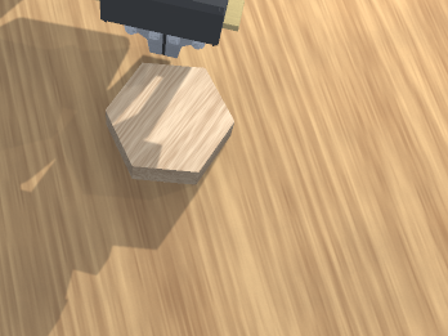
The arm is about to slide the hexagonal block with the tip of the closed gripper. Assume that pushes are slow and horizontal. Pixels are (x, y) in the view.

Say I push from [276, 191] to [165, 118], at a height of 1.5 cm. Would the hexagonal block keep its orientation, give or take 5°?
Yes.
